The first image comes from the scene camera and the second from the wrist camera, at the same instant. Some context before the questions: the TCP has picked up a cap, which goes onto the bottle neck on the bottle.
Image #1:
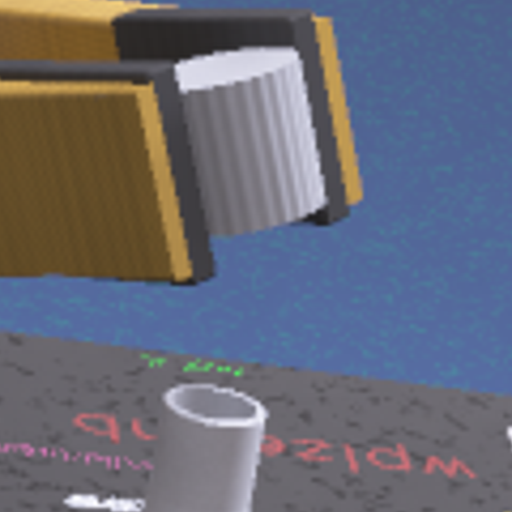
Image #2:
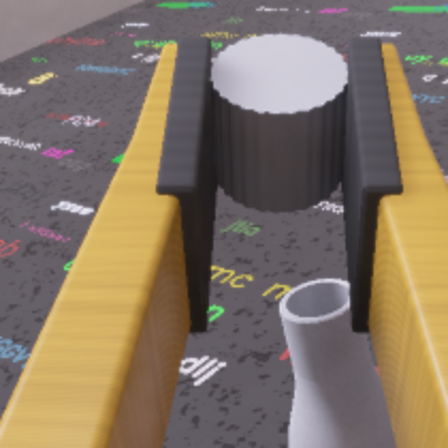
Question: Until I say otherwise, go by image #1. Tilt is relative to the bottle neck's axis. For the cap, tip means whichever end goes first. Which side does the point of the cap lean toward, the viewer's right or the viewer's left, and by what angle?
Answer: The viewer's right, 20°

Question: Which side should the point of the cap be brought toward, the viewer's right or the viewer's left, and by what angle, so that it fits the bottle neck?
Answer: The viewer's left, 20°

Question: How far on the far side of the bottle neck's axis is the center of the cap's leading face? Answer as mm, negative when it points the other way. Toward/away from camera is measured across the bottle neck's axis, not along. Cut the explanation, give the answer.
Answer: 1.9

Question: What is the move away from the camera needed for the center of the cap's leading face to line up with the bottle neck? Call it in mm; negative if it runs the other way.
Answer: -1.9

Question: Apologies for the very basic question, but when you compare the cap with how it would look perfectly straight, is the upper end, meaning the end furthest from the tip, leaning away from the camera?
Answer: Yes

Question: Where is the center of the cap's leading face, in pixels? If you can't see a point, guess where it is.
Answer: [246, 213]

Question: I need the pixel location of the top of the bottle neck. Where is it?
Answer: [214, 404]

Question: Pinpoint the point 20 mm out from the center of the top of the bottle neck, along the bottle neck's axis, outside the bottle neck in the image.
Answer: [240, 254]

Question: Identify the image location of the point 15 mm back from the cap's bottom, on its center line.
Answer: [223, 94]

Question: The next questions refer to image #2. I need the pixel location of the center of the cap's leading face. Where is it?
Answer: [279, 169]

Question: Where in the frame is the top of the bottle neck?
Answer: [318, 299]

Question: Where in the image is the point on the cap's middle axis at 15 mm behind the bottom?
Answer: [279, 89]

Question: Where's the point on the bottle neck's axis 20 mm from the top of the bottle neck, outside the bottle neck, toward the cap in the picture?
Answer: [294, 191]

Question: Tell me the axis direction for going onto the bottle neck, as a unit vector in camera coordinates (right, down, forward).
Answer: [0.20, 0.93, 0.30]

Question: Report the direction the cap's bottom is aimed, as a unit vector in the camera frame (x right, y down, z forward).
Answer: [0.00, 0.82, 0.58]

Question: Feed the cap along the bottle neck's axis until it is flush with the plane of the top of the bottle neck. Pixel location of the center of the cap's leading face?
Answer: [309, 304]

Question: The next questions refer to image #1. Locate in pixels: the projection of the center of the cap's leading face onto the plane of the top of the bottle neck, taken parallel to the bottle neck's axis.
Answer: [215, 399]
